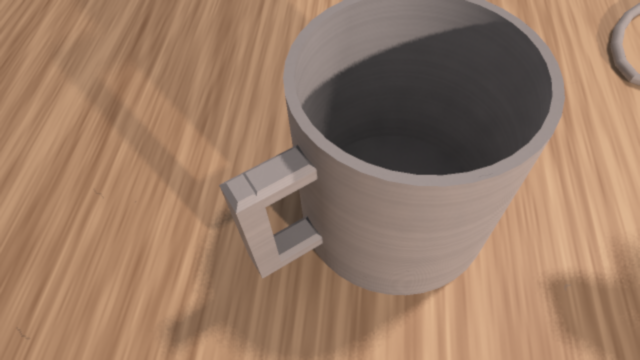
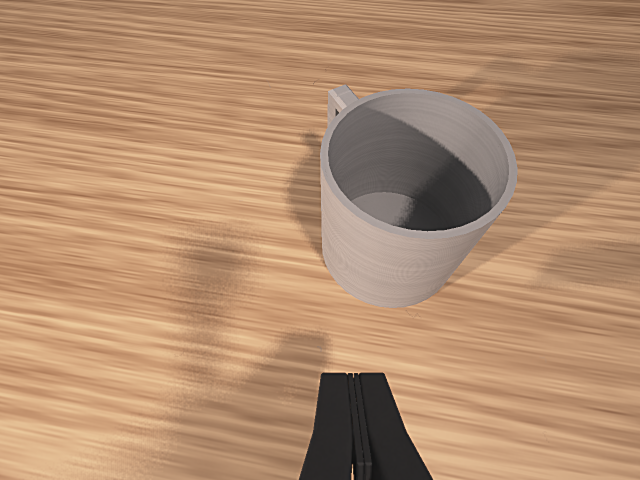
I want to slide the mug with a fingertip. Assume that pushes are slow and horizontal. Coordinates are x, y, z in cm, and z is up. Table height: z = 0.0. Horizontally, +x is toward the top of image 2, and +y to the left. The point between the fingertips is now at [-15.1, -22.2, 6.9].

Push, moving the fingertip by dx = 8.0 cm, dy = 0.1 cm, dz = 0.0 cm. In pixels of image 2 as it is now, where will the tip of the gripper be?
[343, 206]

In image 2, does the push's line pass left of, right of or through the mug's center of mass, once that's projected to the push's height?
Left of it

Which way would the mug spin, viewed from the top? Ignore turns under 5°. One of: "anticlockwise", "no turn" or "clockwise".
clockwise

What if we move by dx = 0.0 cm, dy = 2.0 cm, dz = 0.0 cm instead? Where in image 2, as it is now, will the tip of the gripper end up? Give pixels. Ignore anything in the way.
[297, 388]

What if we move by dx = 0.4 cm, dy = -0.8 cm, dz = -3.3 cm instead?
[365, 386]

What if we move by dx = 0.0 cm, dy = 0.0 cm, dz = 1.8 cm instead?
[356, 382]

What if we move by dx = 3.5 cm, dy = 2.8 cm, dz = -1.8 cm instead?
[285, 311]

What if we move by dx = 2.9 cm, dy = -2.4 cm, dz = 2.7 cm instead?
[426, 287]

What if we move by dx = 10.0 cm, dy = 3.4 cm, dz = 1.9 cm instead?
[271, 145]

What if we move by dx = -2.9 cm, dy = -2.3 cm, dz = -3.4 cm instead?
[405, 474]
